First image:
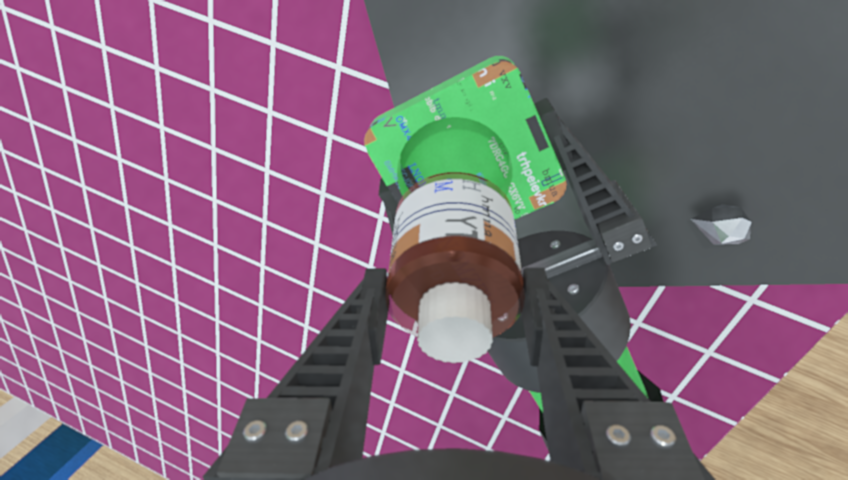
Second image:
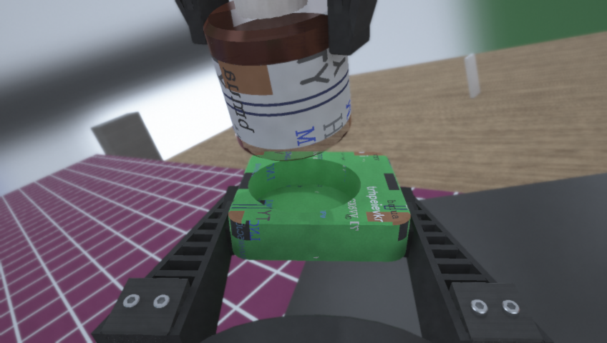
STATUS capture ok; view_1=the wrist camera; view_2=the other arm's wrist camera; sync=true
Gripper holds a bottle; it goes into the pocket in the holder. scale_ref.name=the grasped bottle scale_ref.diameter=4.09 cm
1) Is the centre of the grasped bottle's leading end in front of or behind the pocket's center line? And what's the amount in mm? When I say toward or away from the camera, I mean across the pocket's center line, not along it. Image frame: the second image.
In front, 6.0 mm

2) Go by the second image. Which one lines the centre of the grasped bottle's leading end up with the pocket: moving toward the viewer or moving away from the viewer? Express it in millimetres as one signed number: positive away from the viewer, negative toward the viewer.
6.0

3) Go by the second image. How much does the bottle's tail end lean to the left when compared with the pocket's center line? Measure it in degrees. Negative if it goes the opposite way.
7

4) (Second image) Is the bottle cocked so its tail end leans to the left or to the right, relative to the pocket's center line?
Left

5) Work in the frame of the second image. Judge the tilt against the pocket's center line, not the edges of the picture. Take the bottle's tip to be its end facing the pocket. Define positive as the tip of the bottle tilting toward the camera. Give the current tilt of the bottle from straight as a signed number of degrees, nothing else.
-13
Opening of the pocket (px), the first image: (454, 174)
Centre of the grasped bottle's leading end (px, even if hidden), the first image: (454, 217)
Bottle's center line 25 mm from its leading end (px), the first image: (454, 266)
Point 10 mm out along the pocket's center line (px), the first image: (454, 183)
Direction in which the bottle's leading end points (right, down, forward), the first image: [0.03, -0.66, 0.75]
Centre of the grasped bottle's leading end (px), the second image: (294, 128)
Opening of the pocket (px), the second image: (304, 181)
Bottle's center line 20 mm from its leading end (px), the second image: (284, 77)
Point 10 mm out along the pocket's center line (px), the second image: (304, 159)
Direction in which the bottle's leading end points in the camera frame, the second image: [0.13, 0.76, 0.64]
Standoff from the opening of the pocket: 25.0 mm
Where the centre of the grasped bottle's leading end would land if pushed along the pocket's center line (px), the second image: (295, 189)
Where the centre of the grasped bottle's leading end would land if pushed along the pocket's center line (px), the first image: (454, 191)

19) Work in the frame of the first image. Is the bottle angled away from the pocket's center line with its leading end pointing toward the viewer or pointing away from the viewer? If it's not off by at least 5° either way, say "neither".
Toward

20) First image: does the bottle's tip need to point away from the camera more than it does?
yes
